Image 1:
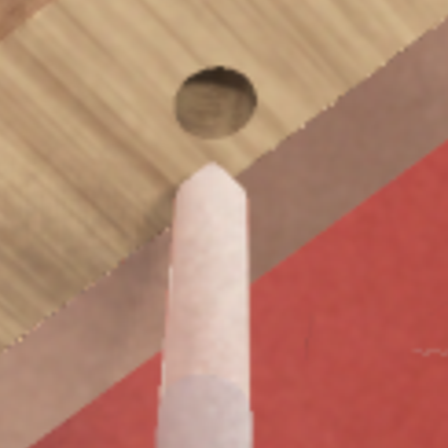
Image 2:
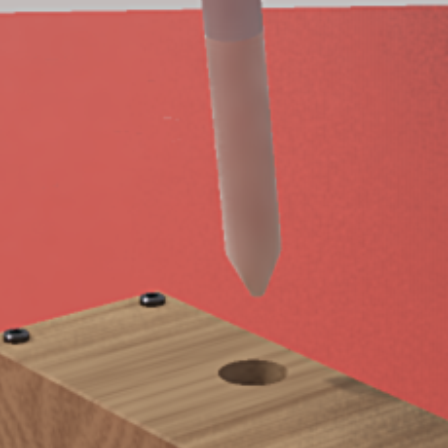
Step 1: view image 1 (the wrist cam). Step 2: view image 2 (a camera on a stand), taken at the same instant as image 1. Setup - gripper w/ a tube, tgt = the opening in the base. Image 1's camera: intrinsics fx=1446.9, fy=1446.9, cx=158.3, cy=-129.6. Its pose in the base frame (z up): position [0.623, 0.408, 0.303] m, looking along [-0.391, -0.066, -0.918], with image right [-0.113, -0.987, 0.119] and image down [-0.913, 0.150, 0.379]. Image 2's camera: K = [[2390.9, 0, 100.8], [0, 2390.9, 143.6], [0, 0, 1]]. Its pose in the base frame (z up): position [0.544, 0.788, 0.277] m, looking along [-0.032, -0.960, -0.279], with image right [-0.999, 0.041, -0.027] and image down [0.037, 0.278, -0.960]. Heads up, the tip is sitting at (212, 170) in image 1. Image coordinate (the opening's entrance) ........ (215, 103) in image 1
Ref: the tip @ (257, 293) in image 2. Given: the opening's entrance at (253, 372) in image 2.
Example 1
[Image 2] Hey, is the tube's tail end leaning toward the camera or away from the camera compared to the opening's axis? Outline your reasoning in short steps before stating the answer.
If it were straight, the tube would be seen about 70° from end-on
It's seen about 61° from end-on
Its tail end leans 70 - 61 = 9° toward the camera, so its tip points away from the camera
Answer: Toward

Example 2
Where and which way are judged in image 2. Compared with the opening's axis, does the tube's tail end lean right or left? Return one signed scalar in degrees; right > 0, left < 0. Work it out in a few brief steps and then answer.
Tip at (257, 293)
50 mm back along its center line: (234, 32)
If it were straight, that would be at (255, 15)
The difference has a component of 21.1 px left
At about 5.96 px/mm, that's 21.1 / 5.96 = 3.5 mm
Its tail end leans asin(3.5 / 50) = 4° that way, so its tip points right
Answer: -4

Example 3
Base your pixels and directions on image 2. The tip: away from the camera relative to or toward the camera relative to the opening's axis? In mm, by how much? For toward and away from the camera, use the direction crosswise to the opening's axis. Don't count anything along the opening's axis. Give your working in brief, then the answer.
Image 2: tip at (257, 293), opening at (253, 372)
Image 1: tip at (212, 170), opening at (215, 103)
Let g be the gap along the axis, d the offset away from image 2's camera, and s the offset to the right in image 2
s ≈ 0.9 mm
In image 2 it looks 13.8 mm out along the axis: 0.93 g + 0.37 d = 13.8
In image 1 it looks -3.1 mm across the axis (right is positive): 0.97 d - 0.24 s = -3.1
Solving: g = 16.0 mm, d = -3.0 mm
Answer: 3.0 mm toward

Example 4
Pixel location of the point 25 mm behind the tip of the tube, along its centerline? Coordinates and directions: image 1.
(208, 274)

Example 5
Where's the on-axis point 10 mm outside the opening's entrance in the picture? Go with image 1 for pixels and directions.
(226, 140)

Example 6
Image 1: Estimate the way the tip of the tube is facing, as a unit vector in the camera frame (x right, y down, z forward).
[0.05, -0.32, 0.95]

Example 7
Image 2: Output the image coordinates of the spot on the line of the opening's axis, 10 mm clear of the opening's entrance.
(252, 320)

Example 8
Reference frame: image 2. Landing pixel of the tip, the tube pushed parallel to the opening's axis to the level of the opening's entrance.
(258, 378)

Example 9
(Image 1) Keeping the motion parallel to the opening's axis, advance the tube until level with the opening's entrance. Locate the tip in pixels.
(196, 110)

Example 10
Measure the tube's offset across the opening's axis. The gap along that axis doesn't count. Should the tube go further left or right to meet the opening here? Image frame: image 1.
right

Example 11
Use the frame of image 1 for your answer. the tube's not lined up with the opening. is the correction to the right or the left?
to the right
